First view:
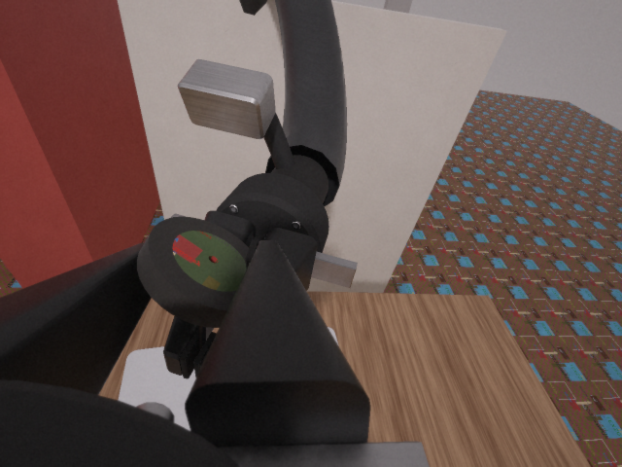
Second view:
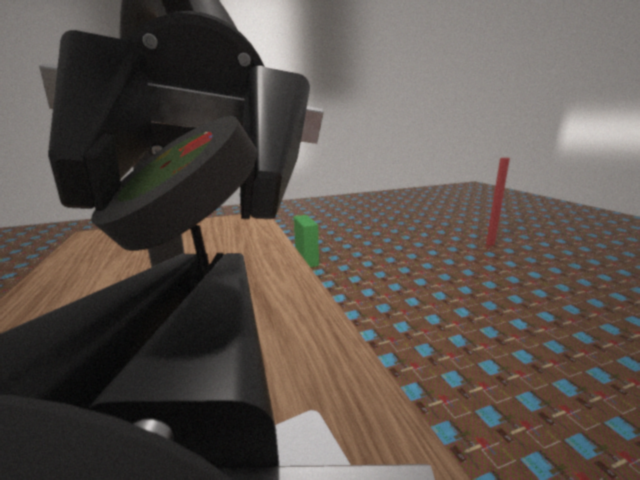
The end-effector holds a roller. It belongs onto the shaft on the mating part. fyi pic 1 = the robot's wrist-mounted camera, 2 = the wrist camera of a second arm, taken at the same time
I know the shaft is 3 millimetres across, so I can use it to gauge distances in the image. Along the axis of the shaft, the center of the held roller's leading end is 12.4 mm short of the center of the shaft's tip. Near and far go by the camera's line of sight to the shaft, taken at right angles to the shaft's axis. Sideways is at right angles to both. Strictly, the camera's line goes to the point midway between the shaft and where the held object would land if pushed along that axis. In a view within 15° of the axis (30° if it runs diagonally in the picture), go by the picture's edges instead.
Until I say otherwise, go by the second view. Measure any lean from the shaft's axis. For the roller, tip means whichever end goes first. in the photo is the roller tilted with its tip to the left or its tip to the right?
right
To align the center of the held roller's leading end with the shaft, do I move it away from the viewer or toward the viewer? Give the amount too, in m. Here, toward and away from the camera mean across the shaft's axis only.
Away, 0.0044 m
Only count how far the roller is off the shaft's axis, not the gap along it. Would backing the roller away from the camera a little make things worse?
No
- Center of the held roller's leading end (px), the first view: [200, 277]
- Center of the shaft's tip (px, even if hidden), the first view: [201, 312]
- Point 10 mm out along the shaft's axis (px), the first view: [201, 291]
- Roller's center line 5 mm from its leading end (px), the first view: [207, 268]
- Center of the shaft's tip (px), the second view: [195, 227]
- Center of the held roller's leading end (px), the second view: [190, 193]
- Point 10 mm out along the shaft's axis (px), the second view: [188, 196]
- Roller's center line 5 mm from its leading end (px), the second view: [177, 178]
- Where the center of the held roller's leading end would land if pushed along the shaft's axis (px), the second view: [199, 233]
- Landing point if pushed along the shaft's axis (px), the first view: [200, 304]
